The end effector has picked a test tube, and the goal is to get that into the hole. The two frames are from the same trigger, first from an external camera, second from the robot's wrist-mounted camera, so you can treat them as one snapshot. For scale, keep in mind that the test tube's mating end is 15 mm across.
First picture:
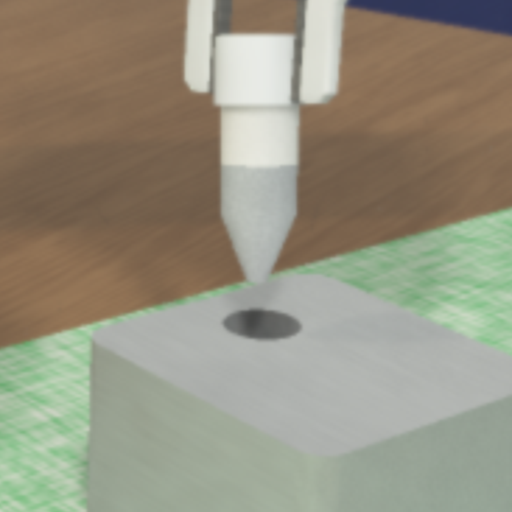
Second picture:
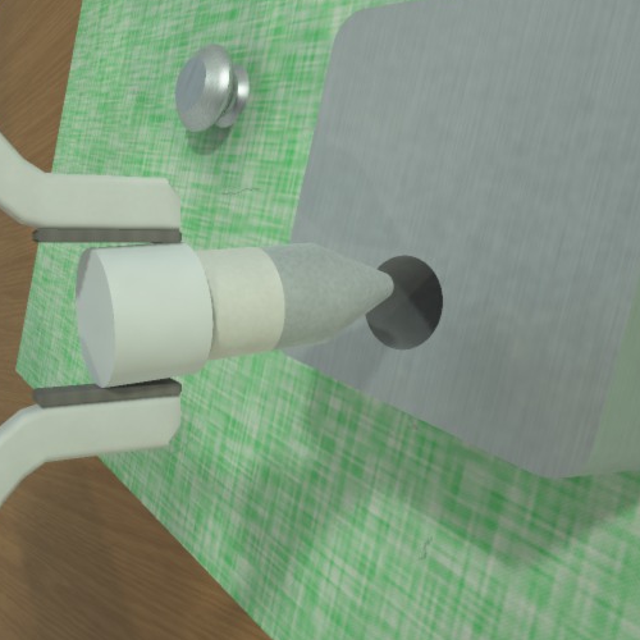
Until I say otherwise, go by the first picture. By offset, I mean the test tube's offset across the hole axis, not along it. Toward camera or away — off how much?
5.9 mm toward the camera.
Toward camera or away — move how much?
5.9 mm away from the camera.
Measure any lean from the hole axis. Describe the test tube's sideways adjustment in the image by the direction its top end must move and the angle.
Right, 3°
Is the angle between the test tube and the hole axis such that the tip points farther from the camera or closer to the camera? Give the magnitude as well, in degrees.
14 deg closer
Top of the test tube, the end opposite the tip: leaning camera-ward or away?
Away
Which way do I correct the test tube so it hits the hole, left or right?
right
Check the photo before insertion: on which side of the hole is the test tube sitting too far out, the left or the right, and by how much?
The left, 1.6 mm
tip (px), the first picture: [257, 282]
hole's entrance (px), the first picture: [262, 324]
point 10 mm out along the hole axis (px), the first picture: [265, 278]
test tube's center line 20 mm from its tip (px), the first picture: [258, 180]
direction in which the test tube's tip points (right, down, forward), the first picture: [0.00, 0.96, 0.27]
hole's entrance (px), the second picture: [401, 302]
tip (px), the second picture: [385, 285]
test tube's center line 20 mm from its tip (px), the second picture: [274, 297]
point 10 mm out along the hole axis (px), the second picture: [361, 297]
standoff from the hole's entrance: 11.3 mm
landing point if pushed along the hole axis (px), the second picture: [430, 291]
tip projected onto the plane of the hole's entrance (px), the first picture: [253, 334]
